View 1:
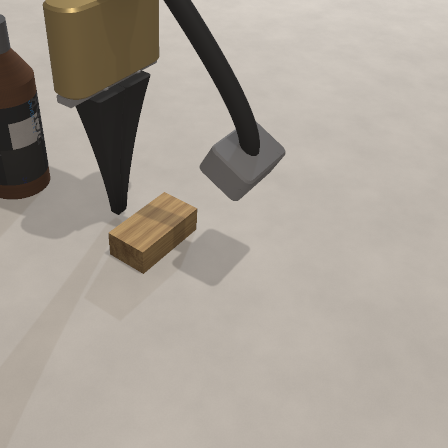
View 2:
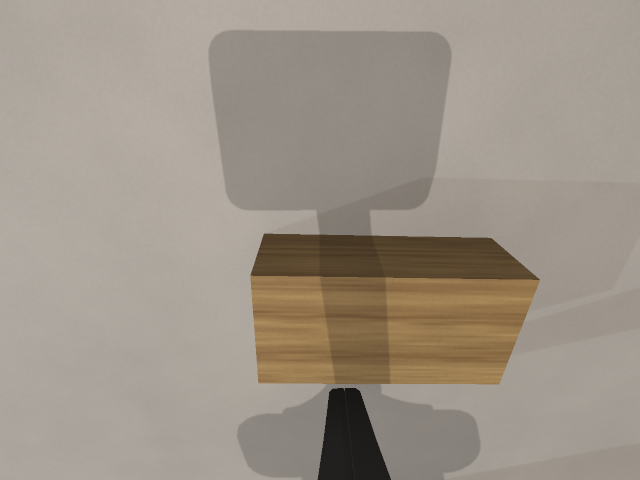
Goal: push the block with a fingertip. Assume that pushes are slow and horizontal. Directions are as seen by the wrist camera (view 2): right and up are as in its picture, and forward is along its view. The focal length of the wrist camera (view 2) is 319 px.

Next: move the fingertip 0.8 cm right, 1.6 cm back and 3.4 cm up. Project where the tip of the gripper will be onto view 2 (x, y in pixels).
(372, 310)

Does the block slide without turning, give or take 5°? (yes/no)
yes
